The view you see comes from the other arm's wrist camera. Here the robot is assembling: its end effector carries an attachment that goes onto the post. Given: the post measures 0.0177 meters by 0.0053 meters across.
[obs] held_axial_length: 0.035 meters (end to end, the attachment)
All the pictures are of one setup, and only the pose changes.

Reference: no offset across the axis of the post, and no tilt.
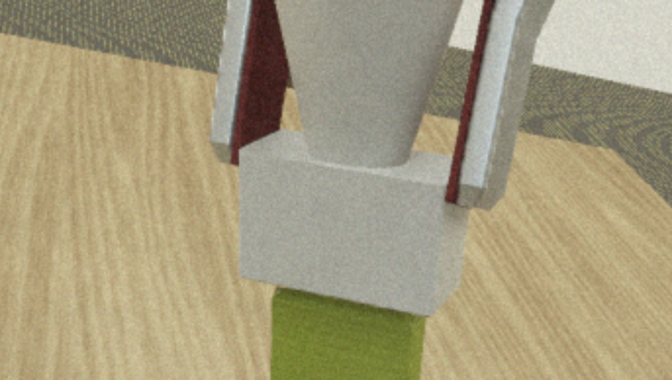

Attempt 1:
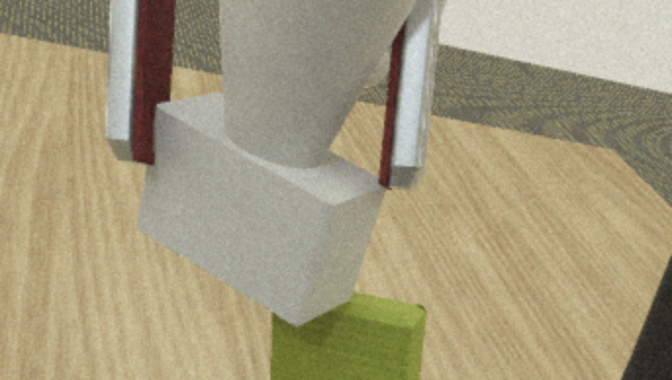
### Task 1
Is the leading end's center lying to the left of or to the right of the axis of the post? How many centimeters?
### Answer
left, 1.24 cm
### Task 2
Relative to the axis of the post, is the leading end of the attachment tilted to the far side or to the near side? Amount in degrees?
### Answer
far side, 7 deg
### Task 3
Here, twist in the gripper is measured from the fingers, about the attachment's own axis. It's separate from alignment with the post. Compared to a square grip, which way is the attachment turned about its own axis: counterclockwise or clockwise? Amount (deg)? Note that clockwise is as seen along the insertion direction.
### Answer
clockwise, 25 deg

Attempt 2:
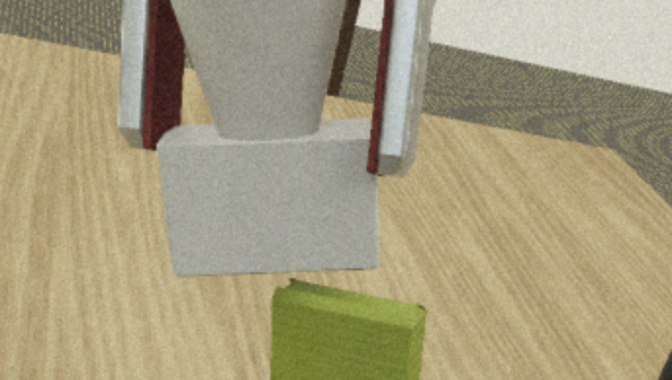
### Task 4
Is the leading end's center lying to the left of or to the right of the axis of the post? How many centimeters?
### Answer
left, 0.86 cm
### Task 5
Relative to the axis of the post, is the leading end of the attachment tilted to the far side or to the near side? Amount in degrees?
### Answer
near side, 2 deg
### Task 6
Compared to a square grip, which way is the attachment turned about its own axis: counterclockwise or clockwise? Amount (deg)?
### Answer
counterclockwise, 12 deg

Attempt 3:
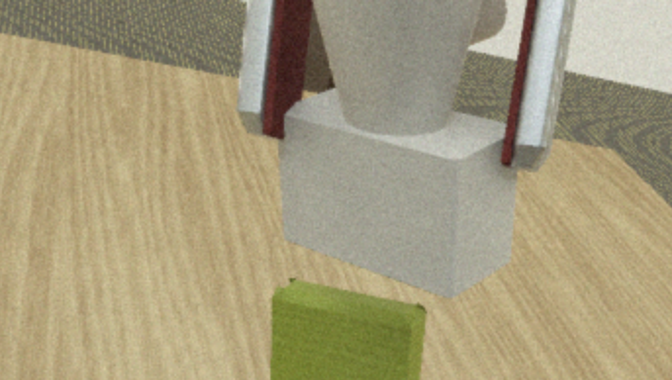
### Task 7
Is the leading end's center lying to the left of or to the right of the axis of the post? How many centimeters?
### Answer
right, 0.47 cm
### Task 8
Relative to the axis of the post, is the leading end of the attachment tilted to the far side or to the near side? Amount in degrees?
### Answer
far side, 5 deg
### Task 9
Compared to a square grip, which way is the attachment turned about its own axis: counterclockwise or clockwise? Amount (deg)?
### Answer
clockwise, 25 deg

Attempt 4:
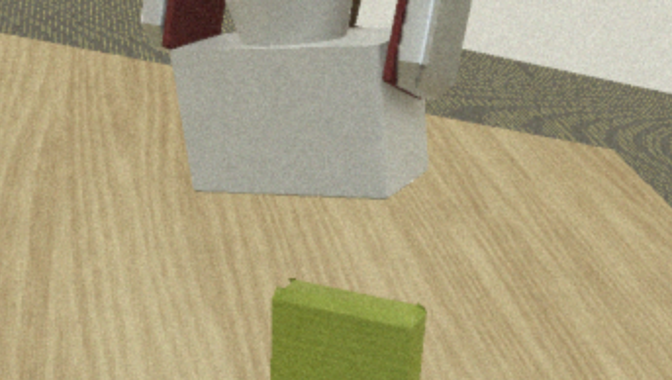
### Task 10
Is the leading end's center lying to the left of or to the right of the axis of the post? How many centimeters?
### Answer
left, 0.51 cm
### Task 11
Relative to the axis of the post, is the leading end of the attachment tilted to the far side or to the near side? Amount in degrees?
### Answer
near side, 2 deg

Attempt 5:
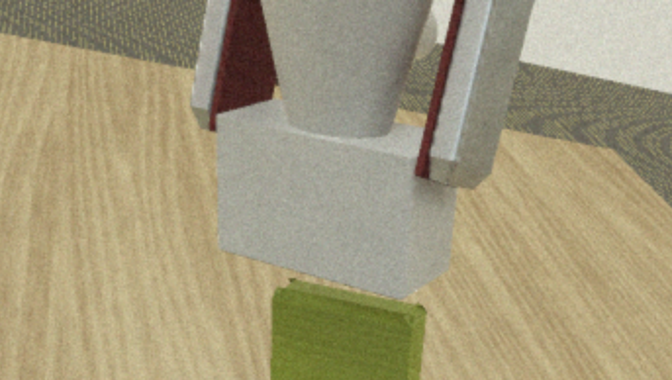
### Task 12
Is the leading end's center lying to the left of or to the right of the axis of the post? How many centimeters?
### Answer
left, 0.22 cm
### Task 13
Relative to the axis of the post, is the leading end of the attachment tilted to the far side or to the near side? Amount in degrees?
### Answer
0 deg
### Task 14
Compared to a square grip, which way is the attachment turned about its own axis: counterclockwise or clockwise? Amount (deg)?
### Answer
0 deg

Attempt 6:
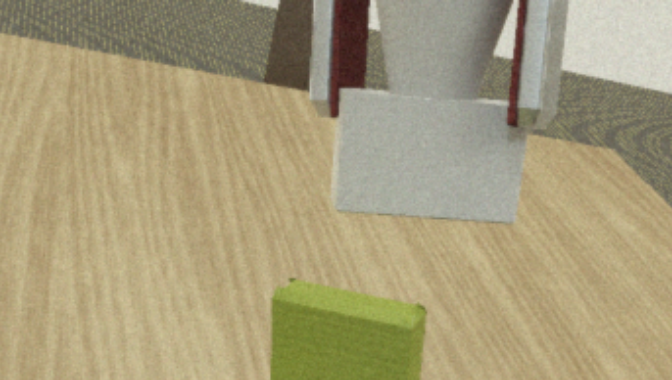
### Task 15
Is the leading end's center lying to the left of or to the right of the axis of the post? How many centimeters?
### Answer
right, 0.81 cm
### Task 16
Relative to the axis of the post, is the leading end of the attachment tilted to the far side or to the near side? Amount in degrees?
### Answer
near side, 9 deg
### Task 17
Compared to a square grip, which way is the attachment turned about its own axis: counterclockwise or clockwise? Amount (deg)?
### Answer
counterclockwise, 27 deg

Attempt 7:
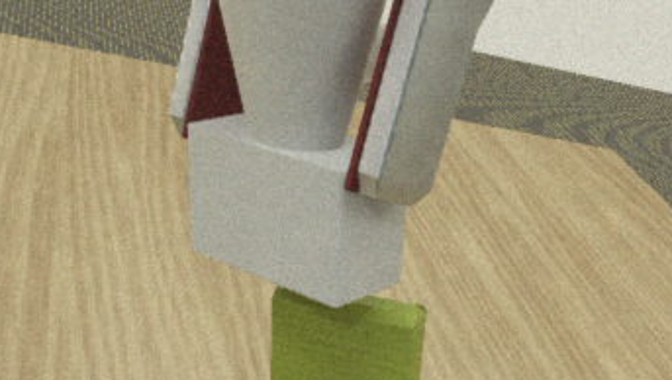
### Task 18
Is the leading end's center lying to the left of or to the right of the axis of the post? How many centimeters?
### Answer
left, 0.67 cm
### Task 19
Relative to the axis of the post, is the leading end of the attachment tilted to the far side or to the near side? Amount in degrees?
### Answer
0 deg
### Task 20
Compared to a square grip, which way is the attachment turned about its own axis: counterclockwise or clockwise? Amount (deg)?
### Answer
0 deg
